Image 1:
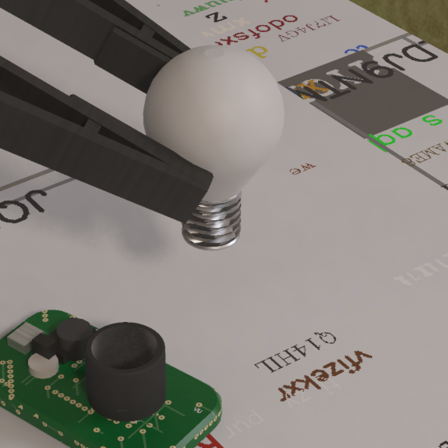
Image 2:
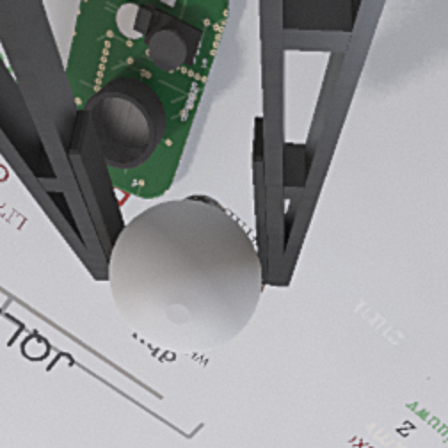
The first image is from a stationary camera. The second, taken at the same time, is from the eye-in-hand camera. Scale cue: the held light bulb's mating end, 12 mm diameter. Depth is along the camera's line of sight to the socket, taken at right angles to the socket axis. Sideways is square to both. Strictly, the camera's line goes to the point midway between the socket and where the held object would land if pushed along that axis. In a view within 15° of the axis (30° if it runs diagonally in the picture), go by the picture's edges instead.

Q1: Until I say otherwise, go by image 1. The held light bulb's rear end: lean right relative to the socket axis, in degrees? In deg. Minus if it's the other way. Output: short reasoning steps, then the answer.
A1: Leading end at [210, 235]
30 mm back along its center line: [213, 103]
If it were straight, that would be at [212, 106]
The difference has a component of 1.4 px right
At about 5.36 px/mm, that's 1.4 / 5.36 = 0.3 mm
Its rear end leans asin(0.3 / 30) = 1° that way, so its leading end points left
=> 1

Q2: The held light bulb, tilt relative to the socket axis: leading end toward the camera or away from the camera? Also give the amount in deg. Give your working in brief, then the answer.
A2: Leading end at [210, 235]
30 mm back along its center line: [213, 103]
If it were straight, that would be at [212, 106]
The difference has a component of 2.8 px away from the camera
At about 2.76 px/mm, that's 2.8 / 2.76 = 1.0 mm
Its rear end leans asin(1.0 / 30) = 2° that way, so its leading end points toward the camera
=> Toward, 2°

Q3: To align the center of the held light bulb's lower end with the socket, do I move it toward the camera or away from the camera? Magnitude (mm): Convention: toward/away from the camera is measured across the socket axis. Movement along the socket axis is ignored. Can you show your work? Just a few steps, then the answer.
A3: Image 1: leading end at [210, 235], socket at [124, 346]
Image 2: leading end at [201, 221], socket at [118, 131]
Let g be the gap along the axis, d the offset away from image 1's camera, and s the offset to the right in image 1
s ≈ 17.7 mm
In image 1 it looks 21.7 mm out along the axis: 0.75 g + 0.66 d - 0.03 s = 21.7
In image 2 it looks 1.4 mm out along the axis: 0.34 g - 0.82 d + 0.46 s = 1.4
Solving: g = 16.4 mm, d = 15.0 mm
=> Toward, 15.0 mm
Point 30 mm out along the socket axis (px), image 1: [119, 226]
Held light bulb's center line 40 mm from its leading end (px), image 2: [178, 312]
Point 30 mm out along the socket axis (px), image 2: [80, 174]
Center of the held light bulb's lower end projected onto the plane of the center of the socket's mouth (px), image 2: [210, 194]
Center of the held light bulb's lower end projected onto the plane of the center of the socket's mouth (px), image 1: [210, 298]
